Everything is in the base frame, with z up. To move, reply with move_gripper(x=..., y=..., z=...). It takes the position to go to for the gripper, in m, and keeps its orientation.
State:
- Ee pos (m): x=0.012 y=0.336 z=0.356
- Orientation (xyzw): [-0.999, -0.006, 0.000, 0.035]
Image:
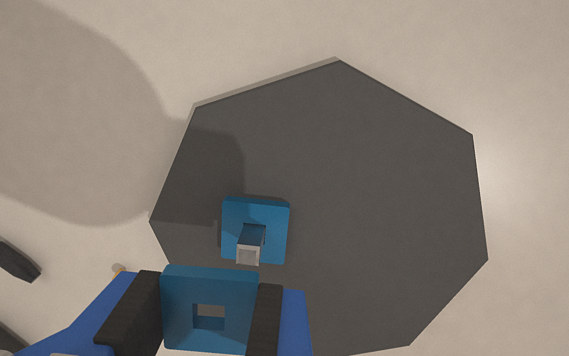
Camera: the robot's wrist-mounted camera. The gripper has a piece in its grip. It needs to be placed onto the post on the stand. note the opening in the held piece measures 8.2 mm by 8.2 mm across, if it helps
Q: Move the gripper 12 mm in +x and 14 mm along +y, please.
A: move_gripper(x=0.024, y=0.350, z=0.356)
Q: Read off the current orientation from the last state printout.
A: [-0.999, -0.006, 0.000, 0.035]
